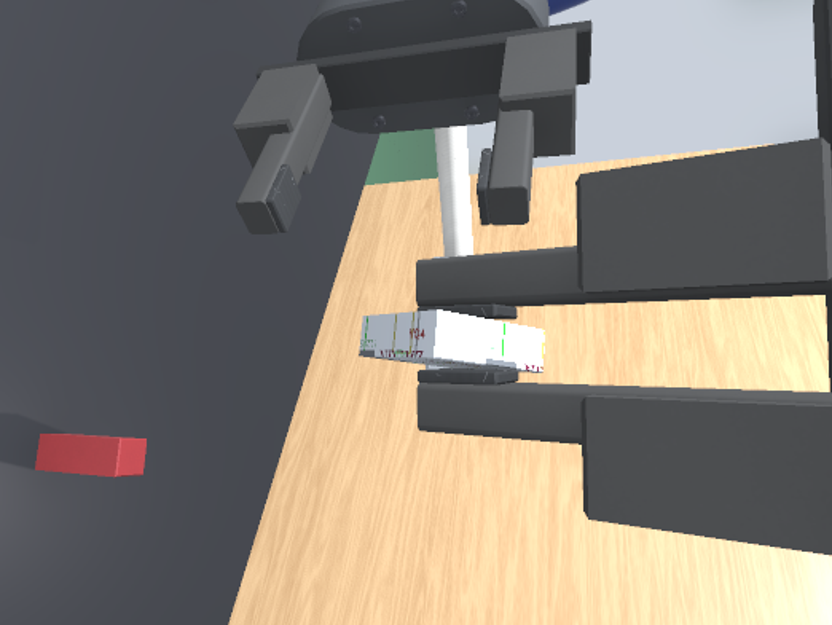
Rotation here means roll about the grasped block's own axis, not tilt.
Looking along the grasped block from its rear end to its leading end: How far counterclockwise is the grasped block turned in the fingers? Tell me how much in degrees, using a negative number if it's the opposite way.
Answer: -7
